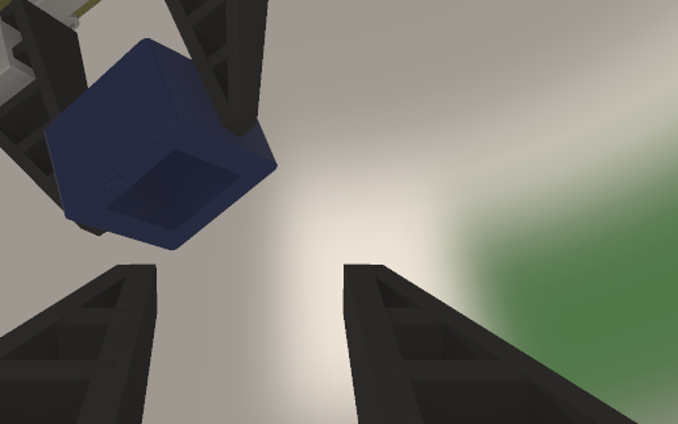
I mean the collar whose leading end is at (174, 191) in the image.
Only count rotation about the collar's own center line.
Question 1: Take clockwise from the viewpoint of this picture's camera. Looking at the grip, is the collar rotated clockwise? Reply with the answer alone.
no
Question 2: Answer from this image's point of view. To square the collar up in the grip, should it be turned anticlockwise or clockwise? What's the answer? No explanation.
clockwise
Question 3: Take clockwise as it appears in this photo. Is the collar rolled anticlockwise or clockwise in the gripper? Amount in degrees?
7 deg anticlockwise
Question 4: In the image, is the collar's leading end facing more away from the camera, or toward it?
toward
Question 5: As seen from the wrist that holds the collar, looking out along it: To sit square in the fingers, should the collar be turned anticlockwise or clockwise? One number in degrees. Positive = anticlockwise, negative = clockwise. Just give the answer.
7
